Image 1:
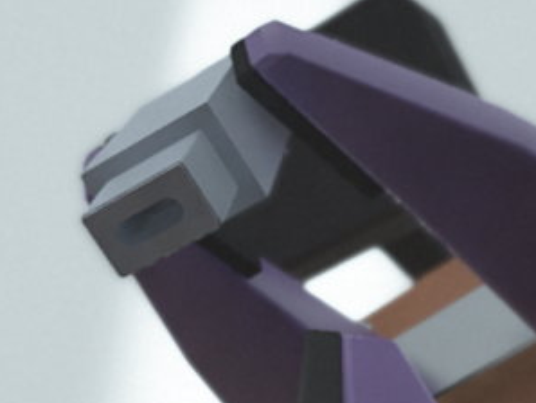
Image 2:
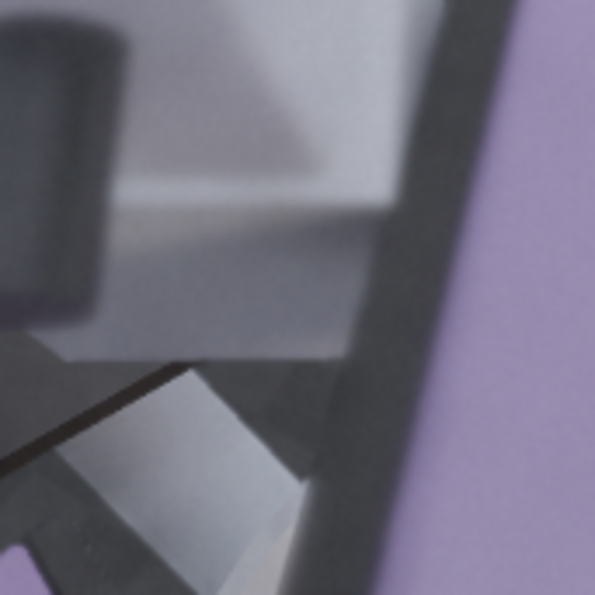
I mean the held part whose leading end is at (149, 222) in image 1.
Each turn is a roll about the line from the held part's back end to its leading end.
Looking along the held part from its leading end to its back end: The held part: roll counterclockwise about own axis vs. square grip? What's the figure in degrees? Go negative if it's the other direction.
-6
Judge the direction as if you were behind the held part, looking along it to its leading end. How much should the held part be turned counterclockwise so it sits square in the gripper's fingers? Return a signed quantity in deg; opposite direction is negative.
-6
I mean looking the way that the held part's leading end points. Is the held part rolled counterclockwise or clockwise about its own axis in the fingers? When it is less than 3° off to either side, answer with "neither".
Counterclockwise
